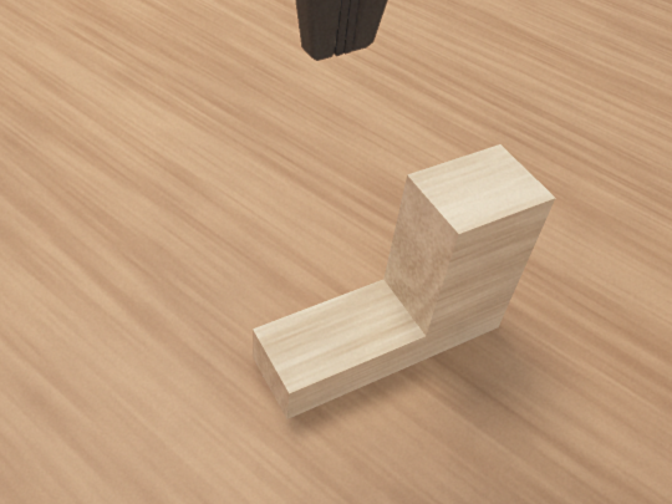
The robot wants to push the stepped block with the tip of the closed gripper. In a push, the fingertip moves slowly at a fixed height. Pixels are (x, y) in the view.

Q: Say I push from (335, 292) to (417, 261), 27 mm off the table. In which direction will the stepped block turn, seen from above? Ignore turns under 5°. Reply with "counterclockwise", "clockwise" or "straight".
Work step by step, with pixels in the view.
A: In the view, it goes mostly right.
The center of mass is at (425, 281).
The push's line passes above the center of mass.
Pushing right, above the center of mass, turns it clockwise.
Answer: clockwise
